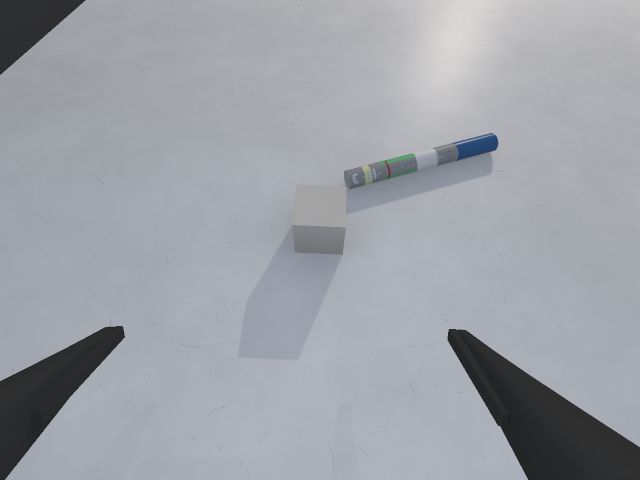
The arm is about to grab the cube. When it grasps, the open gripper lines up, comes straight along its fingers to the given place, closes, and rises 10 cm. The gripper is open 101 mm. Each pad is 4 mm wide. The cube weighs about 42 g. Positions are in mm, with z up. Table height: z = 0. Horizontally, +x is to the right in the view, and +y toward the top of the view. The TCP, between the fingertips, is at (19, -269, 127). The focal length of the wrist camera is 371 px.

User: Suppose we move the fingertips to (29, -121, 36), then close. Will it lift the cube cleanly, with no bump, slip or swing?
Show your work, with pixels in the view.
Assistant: Open fingertips: (249, 175) and (386, 176)
Their height above the table: 36 mm
Way in: clear.
Between the pads: nothing. They close 3 mm to the side of it.
Answer: No
